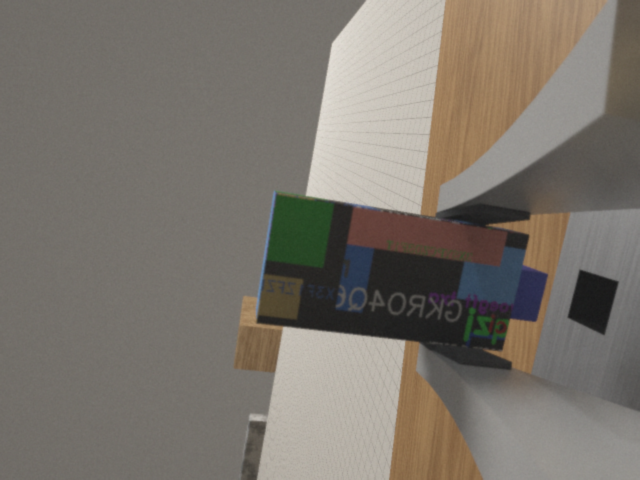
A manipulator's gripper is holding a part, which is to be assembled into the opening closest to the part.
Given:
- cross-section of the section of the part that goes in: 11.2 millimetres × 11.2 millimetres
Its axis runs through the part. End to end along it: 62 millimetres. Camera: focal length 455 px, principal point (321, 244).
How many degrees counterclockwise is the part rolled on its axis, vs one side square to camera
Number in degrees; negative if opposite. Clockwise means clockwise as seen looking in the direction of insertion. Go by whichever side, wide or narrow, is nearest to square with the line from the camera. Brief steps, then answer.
Across its tip, its midline runs from (523, 313) to (533, 269)
Square to the camera, that would run from (525, 314) to (531, 269)
So it's rolled about 10° clockwise
So: -10
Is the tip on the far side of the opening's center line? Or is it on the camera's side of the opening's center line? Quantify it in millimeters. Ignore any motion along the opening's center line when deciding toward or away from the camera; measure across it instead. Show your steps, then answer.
Tip at (528, 291), opening at (591, 300)
Gap along the axis ≈ 16.6 mm
Pushed straight in, it lands at (591, 300)
Its miss has a component of 0.2 px away from the camera
Scale that way ≈ 3.16 px/mm
Offset = 0.2 / 3.16 = 0.1 mm
So: far side, 0.1 mm
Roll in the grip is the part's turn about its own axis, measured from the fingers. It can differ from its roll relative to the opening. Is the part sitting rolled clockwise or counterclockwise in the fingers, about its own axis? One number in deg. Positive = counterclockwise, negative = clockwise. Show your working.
Across its tip, its midline runs from (523, 313) to (533, 269)
Square in the fingers, that would run from (525, 314) to (531, 269)
So it's rolled about 10° clockwise
So: -10
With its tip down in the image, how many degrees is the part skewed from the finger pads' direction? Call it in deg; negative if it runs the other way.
0
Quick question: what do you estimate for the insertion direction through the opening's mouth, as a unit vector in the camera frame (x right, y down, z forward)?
[0.98, 0.14, 0.16]
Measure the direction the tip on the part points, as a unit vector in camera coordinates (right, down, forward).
[0.98, 0.14, 0.17]
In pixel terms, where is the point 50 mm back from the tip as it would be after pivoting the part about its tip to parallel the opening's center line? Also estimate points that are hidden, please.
(318, 262)
